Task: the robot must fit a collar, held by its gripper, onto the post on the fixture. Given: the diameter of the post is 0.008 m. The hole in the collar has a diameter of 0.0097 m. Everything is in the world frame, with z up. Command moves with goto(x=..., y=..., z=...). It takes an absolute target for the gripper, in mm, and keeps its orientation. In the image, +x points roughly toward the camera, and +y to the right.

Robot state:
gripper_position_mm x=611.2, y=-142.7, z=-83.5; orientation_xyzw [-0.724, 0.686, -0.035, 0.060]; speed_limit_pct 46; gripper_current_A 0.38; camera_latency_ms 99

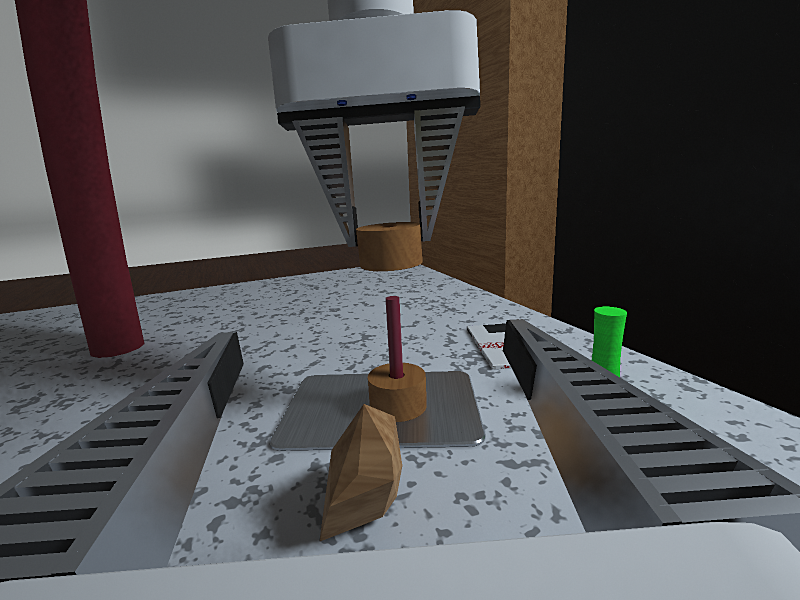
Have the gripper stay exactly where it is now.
goto(x=611.2, y=-142.7, z=-83.5)
